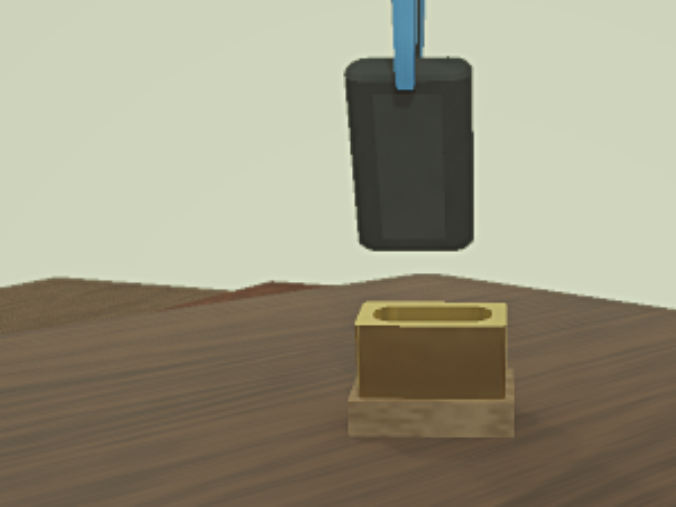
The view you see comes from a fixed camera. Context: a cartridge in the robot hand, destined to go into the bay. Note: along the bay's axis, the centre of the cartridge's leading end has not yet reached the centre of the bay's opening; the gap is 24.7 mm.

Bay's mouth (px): [432, 313]
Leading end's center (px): [416, 240]
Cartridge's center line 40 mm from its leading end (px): [410, 120]
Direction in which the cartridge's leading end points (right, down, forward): [0.02, 0.75, 0.66]
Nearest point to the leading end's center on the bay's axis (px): [431, 240]
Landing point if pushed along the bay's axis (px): [418, 313]
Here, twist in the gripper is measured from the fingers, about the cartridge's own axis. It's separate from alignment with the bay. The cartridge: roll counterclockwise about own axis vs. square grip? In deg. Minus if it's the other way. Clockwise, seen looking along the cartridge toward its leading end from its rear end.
0
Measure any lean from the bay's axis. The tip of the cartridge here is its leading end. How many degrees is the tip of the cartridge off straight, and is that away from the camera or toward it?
15°, away from the camera
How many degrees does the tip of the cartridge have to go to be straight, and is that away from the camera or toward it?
15°, toward the camera
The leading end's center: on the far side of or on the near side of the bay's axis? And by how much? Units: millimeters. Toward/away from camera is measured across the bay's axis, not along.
Can't tell exactly from this view: somewhere between 3 mm to the near side and 9 mm to the far side. I'd look again from closer, or from another side.
